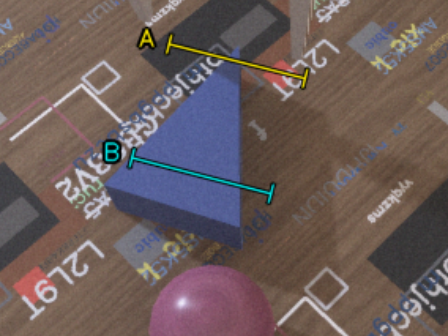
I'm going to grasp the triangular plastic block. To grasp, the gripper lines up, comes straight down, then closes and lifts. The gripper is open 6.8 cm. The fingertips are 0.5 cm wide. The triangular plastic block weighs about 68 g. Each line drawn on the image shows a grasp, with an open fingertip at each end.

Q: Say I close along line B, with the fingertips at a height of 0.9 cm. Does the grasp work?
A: Yes
